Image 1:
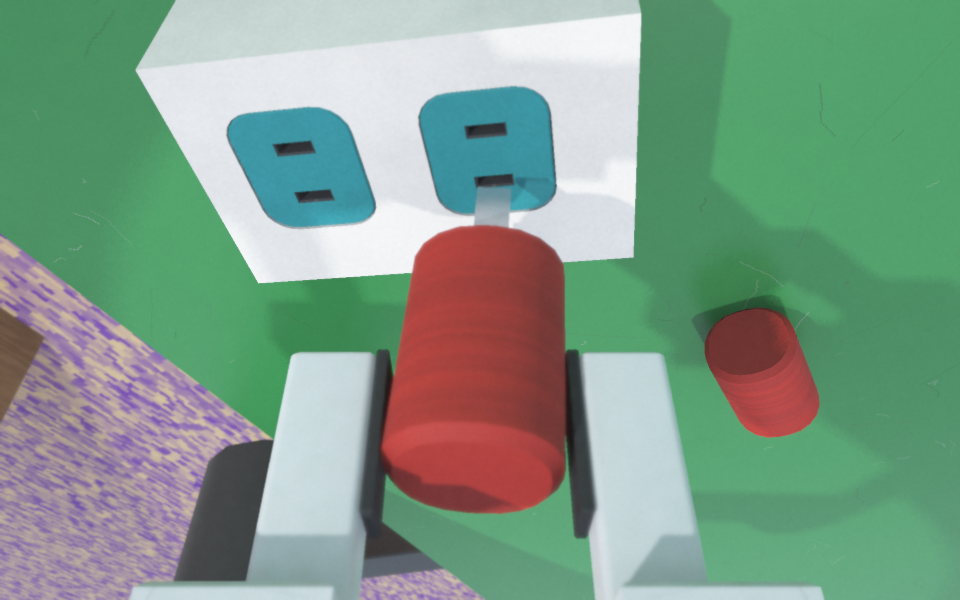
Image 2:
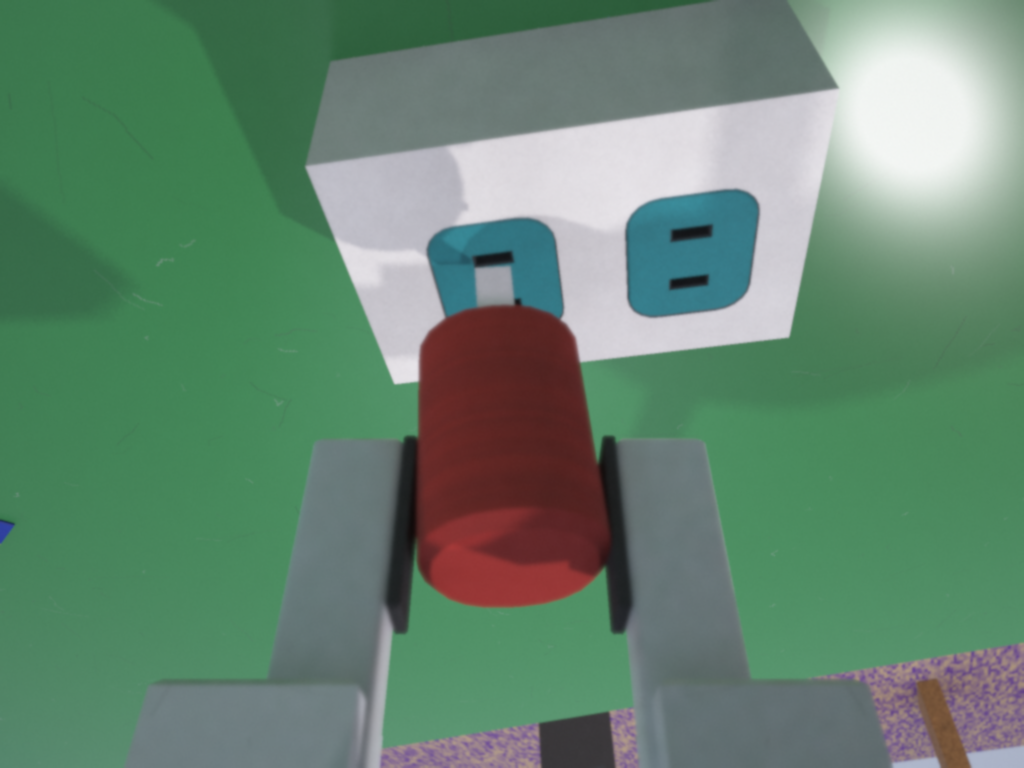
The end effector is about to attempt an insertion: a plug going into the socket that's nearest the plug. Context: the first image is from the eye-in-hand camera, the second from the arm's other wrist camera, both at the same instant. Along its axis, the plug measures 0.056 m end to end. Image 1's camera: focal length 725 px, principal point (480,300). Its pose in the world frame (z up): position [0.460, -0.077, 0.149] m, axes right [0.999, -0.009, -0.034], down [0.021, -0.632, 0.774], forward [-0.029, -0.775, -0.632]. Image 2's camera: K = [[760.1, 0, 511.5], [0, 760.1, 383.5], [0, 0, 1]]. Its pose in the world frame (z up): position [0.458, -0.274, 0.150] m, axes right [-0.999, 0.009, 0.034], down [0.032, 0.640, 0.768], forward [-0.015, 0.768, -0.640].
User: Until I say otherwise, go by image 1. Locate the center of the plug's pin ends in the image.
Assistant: (494,213)
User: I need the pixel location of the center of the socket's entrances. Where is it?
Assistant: (490,156)
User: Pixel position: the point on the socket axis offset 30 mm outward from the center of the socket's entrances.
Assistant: (485,270)
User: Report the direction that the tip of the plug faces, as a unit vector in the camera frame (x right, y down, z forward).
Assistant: [0.07, -0.77, 0.63]
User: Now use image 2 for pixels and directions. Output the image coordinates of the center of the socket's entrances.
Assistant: (498,283)
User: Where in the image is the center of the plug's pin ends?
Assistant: (493,294)
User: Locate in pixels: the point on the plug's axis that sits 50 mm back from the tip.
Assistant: (512,533)
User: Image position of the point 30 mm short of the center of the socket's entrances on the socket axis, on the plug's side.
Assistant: (502,400)
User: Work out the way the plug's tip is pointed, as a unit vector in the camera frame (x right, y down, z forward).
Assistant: [-0.07, -0.76, 0.64]
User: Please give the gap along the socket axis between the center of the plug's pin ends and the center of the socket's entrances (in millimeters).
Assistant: 10 mm
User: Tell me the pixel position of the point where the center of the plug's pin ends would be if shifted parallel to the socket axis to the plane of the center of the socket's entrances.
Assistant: (492,260)
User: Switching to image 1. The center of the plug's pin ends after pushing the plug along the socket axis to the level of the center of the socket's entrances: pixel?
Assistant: (495,180)
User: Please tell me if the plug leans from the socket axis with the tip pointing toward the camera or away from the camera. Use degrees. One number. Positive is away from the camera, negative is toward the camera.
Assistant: 0
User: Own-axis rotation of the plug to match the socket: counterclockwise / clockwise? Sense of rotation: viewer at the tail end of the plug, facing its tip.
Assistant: counterclockwise
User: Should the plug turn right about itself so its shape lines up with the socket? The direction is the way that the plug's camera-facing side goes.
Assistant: no
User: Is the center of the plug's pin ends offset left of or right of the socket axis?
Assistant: right
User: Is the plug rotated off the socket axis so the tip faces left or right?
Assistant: right
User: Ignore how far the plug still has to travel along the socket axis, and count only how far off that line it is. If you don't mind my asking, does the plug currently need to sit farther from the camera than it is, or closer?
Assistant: closer
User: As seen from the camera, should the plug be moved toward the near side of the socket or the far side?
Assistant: near
